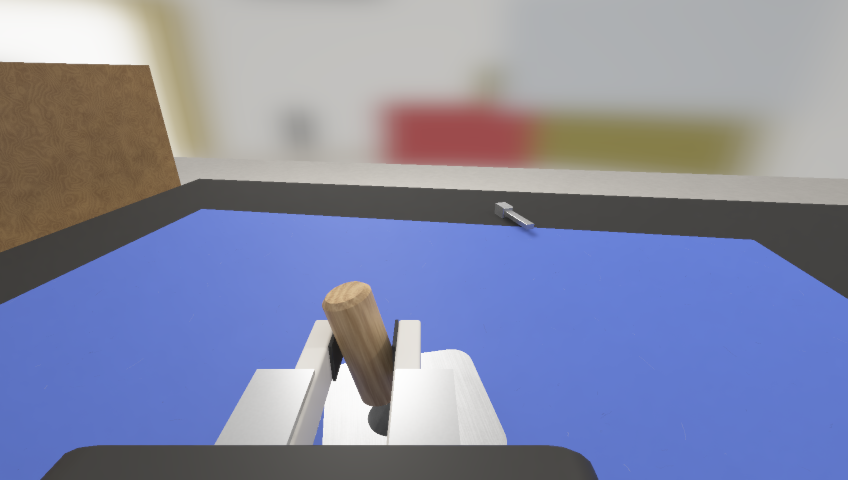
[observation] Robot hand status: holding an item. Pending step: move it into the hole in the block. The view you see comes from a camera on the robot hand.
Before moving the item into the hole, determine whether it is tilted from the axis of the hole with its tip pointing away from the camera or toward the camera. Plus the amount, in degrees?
3° toward
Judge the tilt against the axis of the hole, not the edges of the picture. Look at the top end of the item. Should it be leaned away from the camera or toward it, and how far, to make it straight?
Toward the camera, 3 degrees
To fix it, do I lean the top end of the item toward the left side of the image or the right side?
Right side
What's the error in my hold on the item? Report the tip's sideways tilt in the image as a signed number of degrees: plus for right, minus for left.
14°
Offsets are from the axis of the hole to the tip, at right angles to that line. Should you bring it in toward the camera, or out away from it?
Out away from it
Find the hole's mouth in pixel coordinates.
x=390, y=416
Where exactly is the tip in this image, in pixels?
x=383, y=391
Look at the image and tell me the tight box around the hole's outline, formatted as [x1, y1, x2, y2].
[367, 398, 413, 436]
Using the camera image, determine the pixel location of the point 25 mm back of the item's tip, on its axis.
x=365, y=345
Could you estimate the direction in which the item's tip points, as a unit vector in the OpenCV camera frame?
[0.25, 0.89, 0.37]
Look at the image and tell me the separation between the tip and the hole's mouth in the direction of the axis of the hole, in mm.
18.9
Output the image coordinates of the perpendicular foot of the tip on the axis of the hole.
x=389, y=384
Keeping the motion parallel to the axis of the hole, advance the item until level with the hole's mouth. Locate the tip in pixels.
x=385, y=423
